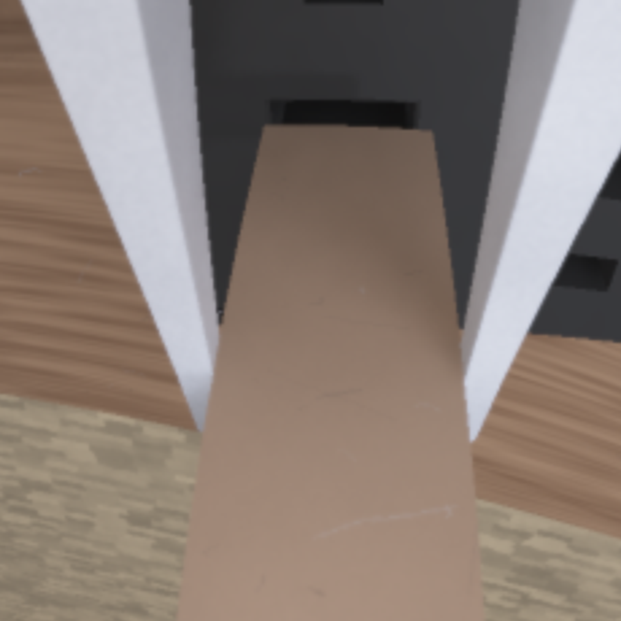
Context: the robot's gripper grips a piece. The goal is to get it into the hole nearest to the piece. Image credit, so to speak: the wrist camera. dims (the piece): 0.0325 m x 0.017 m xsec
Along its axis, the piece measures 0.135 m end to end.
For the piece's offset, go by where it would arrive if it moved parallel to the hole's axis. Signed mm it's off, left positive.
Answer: -1.3 mm
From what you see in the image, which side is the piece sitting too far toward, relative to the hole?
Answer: The right
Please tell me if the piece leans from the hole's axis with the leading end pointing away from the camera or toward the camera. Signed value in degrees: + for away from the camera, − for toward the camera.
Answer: 0
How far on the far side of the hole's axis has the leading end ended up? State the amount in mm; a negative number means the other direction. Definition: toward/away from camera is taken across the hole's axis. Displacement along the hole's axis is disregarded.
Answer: -7.8
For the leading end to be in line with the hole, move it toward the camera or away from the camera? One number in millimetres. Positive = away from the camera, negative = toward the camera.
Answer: 7.8
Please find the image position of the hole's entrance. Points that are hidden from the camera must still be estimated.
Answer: (342, 134)
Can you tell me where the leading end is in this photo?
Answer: (347, 161)
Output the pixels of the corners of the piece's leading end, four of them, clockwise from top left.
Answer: (264, 125), (432, 131), (423, 199), (267, 193)
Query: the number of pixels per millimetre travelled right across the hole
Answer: 4.3
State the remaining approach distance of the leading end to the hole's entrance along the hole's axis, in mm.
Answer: 27.1 mm
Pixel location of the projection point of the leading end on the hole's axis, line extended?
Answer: (339, 191)
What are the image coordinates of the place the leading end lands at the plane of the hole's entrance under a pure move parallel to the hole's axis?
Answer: (349, 106)
